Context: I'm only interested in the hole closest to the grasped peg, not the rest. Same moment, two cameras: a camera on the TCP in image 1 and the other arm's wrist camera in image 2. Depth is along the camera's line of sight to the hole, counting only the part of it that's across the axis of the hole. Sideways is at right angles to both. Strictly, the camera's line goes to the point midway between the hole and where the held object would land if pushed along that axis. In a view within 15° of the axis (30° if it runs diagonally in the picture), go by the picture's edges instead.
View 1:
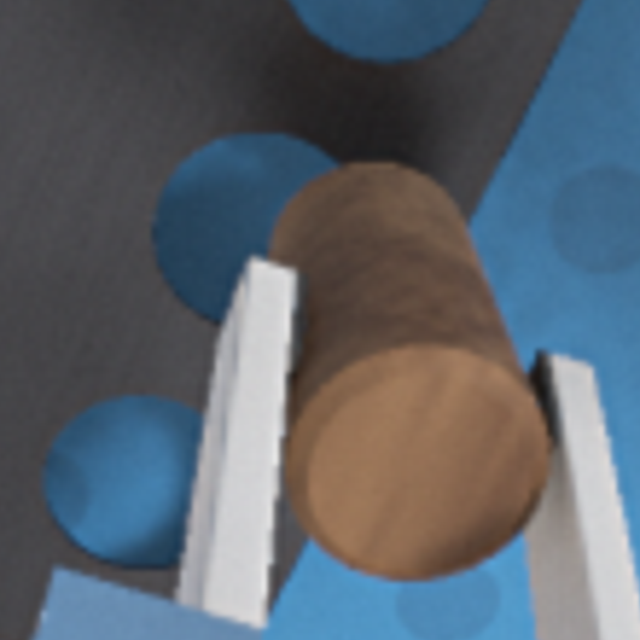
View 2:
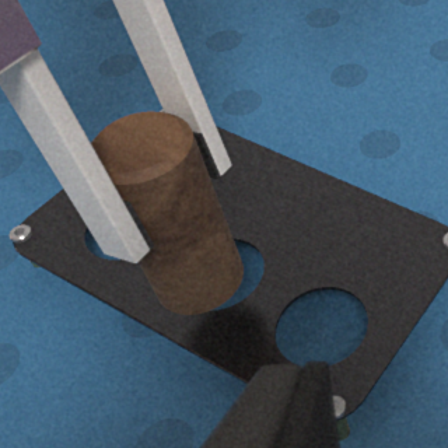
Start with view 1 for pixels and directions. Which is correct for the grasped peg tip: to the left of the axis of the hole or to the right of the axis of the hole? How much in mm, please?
Right, 13.7 mm

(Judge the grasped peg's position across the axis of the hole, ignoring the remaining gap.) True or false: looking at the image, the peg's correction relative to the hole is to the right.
False

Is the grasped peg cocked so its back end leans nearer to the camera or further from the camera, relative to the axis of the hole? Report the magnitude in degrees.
0°

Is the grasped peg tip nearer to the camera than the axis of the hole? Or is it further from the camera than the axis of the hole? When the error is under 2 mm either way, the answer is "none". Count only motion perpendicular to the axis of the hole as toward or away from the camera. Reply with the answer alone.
none

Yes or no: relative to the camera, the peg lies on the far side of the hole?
No
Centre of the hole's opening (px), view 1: [258, 234]
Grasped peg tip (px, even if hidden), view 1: [368, 252]
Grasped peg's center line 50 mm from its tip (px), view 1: [410, 431]
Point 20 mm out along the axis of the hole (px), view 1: [262, 290]
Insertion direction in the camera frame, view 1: [-0.10, -0.37, 0.92]
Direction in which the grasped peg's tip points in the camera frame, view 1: [-0.10, -0.37, 0.92]
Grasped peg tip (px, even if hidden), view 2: [202, 282]
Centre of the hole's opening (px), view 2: [219, 273]
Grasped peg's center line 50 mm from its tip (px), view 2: [149, 168]
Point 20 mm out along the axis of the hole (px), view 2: [203, 235]
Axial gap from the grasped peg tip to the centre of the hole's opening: 14.7 mm
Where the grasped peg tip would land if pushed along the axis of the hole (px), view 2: [214, 309]
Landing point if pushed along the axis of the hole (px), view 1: [359, 214]

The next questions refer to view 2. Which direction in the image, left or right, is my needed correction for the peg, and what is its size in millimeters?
Right, 5.7 mm
